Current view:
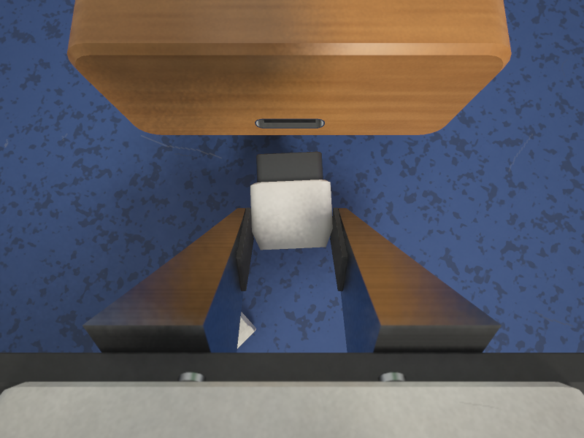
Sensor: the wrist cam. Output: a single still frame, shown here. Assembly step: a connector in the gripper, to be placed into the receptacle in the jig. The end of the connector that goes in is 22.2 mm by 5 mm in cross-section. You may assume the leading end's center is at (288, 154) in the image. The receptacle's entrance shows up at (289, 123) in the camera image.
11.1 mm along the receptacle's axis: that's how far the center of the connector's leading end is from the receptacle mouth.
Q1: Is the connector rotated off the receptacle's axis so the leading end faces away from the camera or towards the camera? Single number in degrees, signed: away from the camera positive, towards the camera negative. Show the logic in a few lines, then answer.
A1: If it were straight, the connector would be seen about 67° from end-on
It's seen about 73° from end-on
Its tail end leans 73 - 67 = 6° away from the camera, so its leading end points towards the camera
Answer: -6
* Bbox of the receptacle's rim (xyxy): [256, 119, 323, 127]
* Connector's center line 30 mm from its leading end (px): (292, 243)
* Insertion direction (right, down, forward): [0.00, -0.98, 0.19]
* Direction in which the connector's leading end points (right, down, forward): [-0.04, -1.00, 0.08]
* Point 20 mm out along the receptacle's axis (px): (289, 179)
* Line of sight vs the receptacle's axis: 62°
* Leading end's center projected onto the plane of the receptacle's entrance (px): (289, 124)
